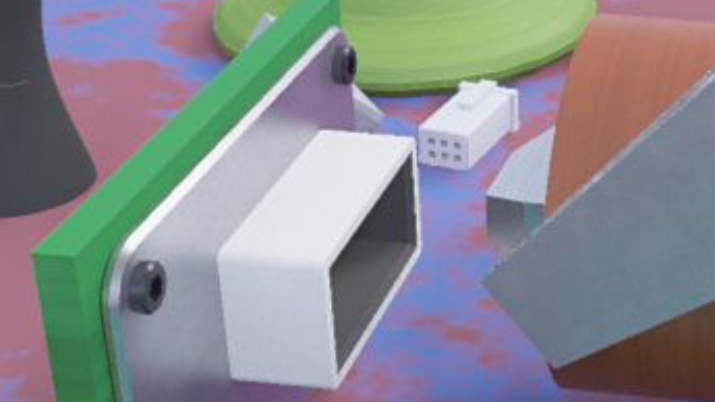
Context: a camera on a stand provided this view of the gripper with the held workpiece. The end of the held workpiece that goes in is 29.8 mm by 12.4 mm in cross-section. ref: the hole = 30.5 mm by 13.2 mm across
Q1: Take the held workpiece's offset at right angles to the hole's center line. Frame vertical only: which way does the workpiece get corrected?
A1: Toward the bottom
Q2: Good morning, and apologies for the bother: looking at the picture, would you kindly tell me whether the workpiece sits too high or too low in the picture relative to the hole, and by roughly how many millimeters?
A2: Too high, by 9.8 mm
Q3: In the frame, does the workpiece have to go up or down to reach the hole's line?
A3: It has to go down in the frame.
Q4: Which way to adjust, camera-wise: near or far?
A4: Near.
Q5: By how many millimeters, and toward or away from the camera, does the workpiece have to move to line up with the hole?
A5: 10.5 mm toward the camera.
